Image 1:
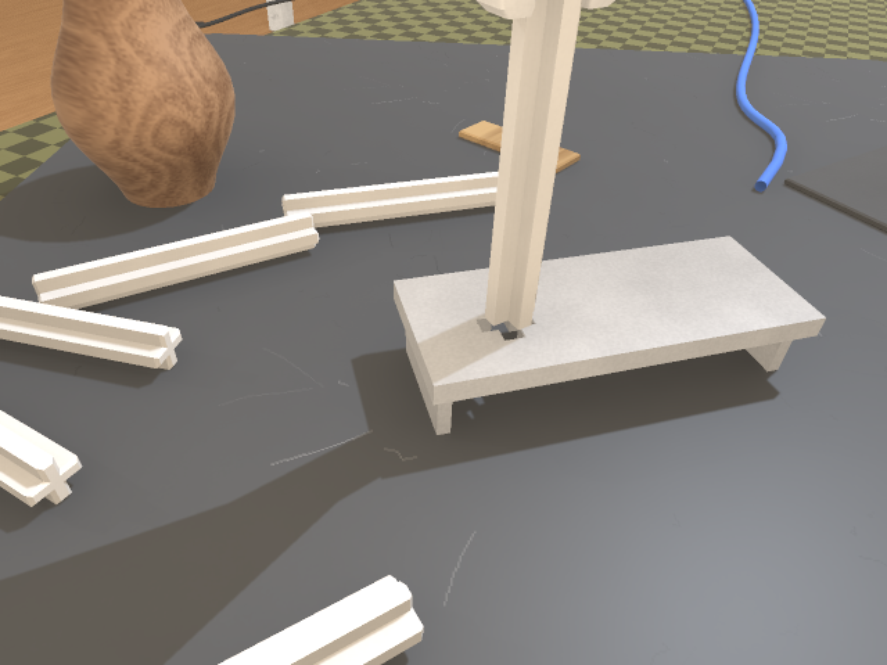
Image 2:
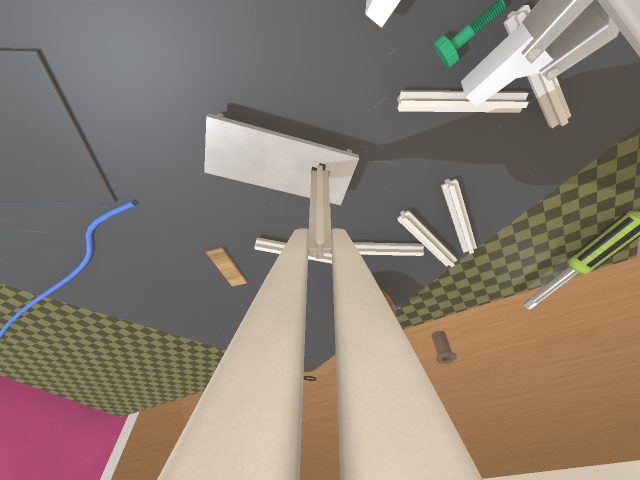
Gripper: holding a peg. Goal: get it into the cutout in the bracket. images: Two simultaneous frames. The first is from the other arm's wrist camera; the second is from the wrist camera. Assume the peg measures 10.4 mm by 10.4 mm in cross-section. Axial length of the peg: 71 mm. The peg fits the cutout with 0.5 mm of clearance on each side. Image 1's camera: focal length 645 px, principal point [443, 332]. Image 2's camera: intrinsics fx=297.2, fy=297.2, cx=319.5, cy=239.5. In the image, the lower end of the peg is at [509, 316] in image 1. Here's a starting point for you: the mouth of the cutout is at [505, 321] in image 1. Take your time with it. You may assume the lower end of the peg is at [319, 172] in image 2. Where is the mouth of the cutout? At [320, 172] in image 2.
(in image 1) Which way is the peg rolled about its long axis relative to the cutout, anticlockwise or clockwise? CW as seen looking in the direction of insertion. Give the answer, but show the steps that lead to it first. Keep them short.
Across its tip, its midline runs from [491, 323] to [526, 310]
Matched to the cutout, that would run from [489, 319] to [529, 313]
So it's rolled about 16° anticlockwise
Final answer: anticlockwise
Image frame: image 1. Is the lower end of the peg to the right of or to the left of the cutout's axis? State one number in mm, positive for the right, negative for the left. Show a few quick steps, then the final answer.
Tip at [509, 316], cutout at [505, 321]
Gap along the axis ≈ 1.5 mm
Pushed straight in, it lands at [508, 322]
Its miss has a component of 3.3 px to the right
Scale that way ≈ 4.78 px/mm
Offset = 3.3 / 4.78 = 0.7 mm
Final answer: +0.7
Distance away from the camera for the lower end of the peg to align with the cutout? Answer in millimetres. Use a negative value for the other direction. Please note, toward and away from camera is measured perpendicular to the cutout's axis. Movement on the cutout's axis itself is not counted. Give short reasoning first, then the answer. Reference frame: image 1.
Image 1: tip at [509, 316], cutout at [505, 321]
Image 2: tip at [319, 172], cutout at [320, 172]
Let g be the gap along the axis, d the offset away from image 1's camera, and s the offset to the right in image 1
s ≈ 0.7 mm
In image 1 it looks 1.0 mm out along the axis: 0.79 g + 0.62 d = 1.0
In image 2 it looks -0.4 mm across the axis (right is positive): -0.65 d - 0.76 s = -0.4
Solving: g = 1.4 mm, d = -0.2 mm
Final answer: +0.2
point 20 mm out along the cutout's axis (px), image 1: [515, 239]
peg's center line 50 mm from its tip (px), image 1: [540, 69]
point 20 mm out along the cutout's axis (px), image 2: [320, 189]
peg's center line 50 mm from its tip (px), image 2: [319, 222]
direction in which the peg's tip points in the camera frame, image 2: [0.00, -0.65, 0.76]
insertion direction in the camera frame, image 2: [0.00, -0.65, 0.76]
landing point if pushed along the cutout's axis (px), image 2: [319, 171]
